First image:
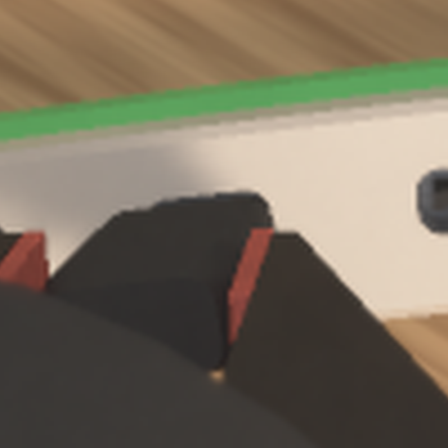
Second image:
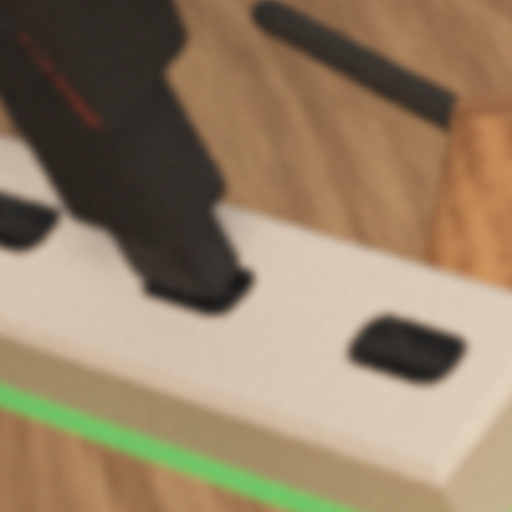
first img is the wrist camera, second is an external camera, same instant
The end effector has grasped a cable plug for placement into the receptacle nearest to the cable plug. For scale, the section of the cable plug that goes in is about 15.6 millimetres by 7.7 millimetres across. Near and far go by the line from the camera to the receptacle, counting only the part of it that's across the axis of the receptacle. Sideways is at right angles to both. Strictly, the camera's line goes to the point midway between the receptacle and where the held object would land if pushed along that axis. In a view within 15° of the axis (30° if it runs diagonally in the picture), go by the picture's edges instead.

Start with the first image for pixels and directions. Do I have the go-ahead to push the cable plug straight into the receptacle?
Yes. It's lined up and straight, so slide it straight in.
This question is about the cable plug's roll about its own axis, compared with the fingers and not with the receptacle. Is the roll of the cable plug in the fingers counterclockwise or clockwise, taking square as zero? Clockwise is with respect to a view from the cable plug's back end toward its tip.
counterclockwise
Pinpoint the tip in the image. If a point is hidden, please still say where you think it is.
(205, 234)
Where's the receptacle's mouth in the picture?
(208, 227)
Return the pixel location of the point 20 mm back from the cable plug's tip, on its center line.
(178, 271)
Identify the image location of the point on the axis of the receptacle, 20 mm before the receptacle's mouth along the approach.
(182, 263)
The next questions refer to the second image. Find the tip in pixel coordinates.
(186, 265)
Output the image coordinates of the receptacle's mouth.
(198, 282)
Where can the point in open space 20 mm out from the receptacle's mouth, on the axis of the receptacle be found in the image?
(131, 169)
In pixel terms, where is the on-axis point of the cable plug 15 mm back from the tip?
(136, 181)
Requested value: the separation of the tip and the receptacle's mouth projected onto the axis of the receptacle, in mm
3
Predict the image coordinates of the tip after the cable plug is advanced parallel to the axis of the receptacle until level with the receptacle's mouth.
(197, 284)
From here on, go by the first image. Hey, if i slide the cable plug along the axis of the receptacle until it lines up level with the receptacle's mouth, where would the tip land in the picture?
(209, 229)
